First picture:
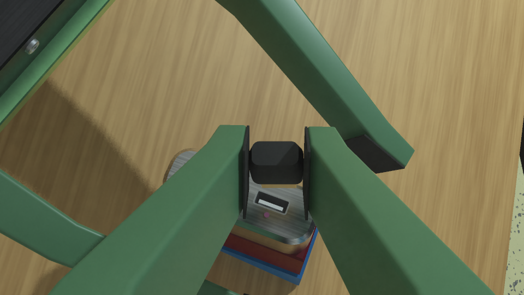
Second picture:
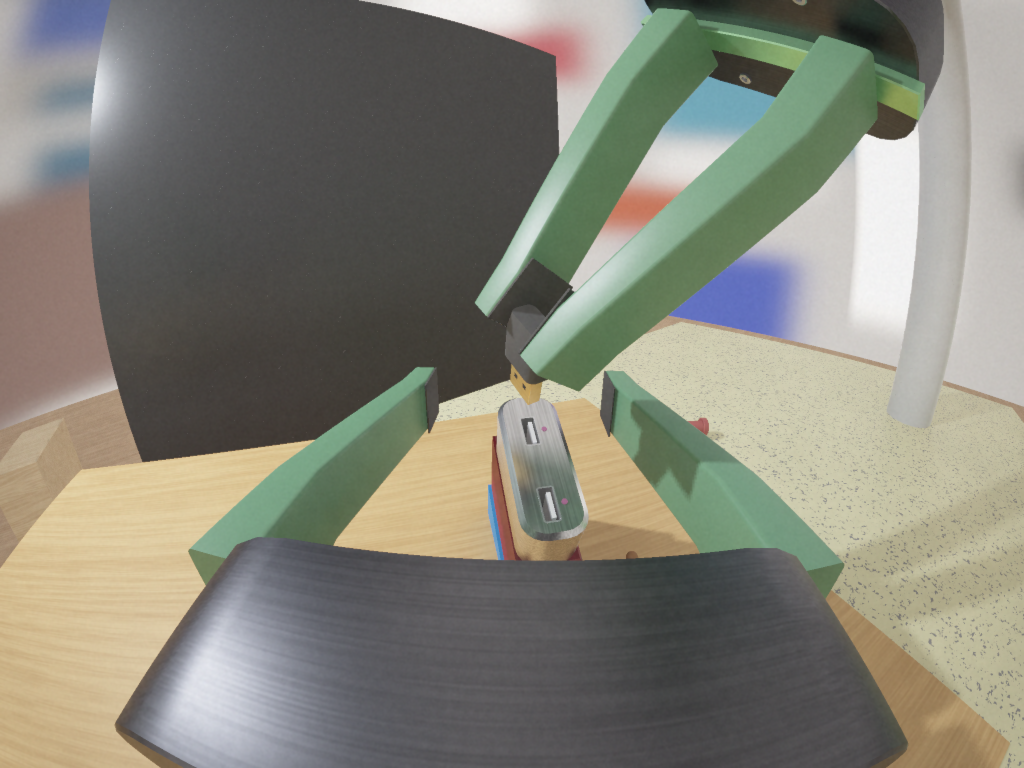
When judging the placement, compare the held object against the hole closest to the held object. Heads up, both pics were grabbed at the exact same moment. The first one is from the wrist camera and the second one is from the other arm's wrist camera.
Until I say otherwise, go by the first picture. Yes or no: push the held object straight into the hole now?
No. Tilt the held object's tail end 3 degrees right, pivoting on its leading end. Twist it 20 degrees clockwise, as seen from its tail end. Shift the held object 2.7 mm left and 2.4 mm toward the bottom of the picture. Then slide it straight in.
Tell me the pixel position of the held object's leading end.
(279, 181)
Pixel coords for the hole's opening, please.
(271, 202)
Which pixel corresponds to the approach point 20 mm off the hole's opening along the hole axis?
(271, 188)
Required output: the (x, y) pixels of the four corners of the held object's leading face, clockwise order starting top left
(262, 175), (296, 175), (296, 188), (261, 188)
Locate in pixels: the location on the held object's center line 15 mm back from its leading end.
(277, 168)
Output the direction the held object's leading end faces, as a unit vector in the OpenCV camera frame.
[0.06, 0.34, 0.94]
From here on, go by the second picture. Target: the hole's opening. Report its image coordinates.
(530, 430)
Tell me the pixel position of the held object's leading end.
(524, 390)
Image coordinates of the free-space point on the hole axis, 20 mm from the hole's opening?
(535, 392)
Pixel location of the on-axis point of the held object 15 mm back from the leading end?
(528, 358)
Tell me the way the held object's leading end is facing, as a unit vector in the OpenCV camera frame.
[-0.06, 0.67, 0.74]
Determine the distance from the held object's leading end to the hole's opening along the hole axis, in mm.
19.4 mm
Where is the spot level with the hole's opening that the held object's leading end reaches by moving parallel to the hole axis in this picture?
(520, 428)
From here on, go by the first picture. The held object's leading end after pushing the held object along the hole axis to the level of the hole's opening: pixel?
(278, 196)
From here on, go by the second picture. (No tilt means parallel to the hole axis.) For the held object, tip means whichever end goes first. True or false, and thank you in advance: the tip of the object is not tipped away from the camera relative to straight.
False
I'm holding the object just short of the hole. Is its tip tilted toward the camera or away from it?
Away from the camera.
